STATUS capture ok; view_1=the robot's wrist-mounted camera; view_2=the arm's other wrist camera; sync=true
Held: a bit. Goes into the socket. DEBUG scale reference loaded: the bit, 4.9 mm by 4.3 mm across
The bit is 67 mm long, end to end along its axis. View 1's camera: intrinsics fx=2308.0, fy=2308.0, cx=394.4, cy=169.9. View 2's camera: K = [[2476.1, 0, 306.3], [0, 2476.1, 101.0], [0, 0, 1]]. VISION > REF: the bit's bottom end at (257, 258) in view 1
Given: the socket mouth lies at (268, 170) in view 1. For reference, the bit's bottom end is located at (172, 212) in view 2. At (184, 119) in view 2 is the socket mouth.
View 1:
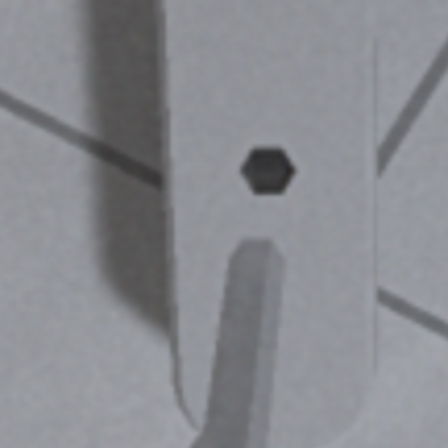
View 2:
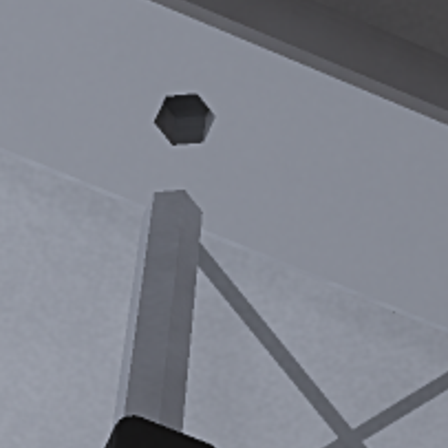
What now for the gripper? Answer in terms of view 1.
It's lined up and straight, so slide it straight in.
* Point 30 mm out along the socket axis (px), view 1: (249, 316)
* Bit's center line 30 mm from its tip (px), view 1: (235, 433)
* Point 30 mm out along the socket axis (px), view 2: (167, 277)
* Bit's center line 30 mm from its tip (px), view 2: (150, 401)
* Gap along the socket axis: 18.8 mm
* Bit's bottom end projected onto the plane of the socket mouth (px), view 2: (183, 118)
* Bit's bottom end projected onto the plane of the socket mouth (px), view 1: (268, 172)
